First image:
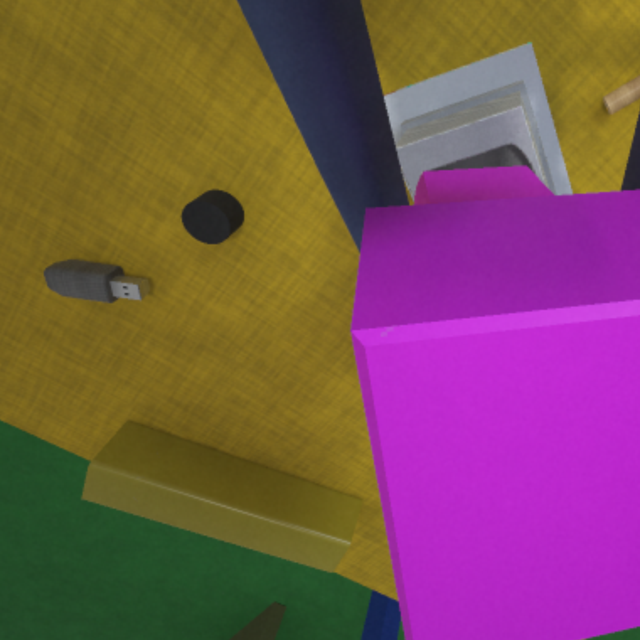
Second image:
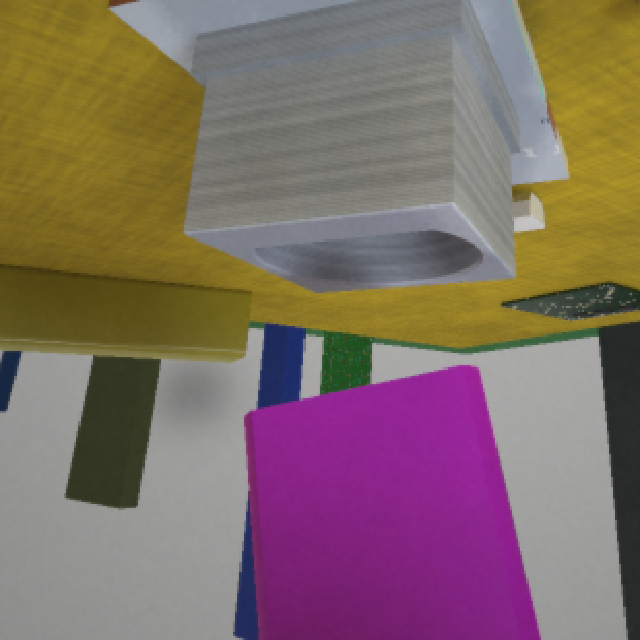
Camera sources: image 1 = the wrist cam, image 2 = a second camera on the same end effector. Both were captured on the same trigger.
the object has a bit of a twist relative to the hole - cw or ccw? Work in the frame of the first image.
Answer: cw
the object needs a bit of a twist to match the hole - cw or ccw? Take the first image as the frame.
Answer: ccw
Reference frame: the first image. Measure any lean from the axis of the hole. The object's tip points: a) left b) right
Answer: a
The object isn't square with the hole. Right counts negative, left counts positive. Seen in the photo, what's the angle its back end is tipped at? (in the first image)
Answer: -11°
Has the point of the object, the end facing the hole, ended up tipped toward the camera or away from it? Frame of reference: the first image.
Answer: Away from it
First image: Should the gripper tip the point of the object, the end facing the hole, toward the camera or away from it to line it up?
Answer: Toward the camera
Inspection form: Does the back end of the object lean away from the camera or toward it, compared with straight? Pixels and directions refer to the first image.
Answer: The back end leans 5° toward the camera.
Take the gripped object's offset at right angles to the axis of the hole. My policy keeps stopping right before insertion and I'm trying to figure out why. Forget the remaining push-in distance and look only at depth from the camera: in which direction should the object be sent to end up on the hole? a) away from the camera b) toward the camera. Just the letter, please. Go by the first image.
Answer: a
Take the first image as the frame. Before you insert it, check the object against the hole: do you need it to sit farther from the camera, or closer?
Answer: Farther
